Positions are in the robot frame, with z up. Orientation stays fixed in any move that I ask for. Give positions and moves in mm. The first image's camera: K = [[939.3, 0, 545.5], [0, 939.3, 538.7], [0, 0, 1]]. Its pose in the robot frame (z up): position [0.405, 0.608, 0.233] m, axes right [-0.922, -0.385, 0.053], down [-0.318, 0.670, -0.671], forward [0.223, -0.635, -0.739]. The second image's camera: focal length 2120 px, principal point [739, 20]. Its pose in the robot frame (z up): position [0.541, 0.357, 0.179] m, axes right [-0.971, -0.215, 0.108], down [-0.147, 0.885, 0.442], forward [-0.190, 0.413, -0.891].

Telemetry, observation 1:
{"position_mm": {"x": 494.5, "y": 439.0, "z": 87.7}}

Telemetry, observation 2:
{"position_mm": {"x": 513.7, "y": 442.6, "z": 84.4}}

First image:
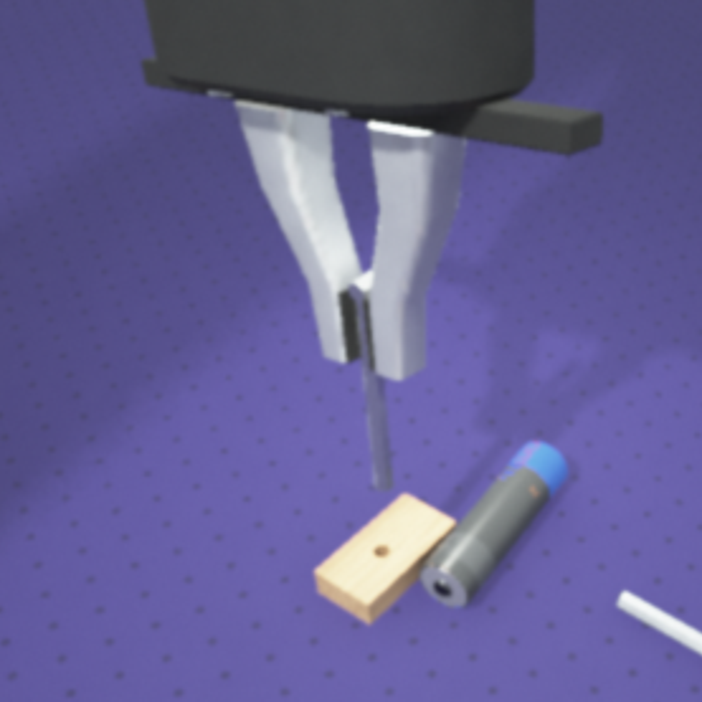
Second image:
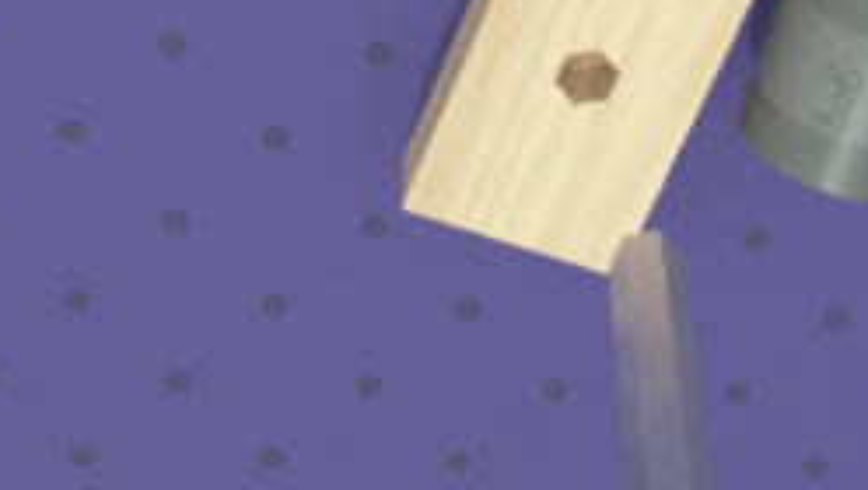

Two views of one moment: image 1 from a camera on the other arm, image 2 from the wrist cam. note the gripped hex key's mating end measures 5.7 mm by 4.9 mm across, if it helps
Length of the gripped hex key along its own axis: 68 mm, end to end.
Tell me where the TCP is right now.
{"x": 513.7, "y": 442.6, "z": 84.4}

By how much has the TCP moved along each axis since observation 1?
{"x": 19.2, "y": 3.6, "z": -3.3}

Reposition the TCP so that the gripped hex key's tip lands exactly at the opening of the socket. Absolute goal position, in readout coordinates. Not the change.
{"x": 516.9, "y": 442.7, "z": 55.0}
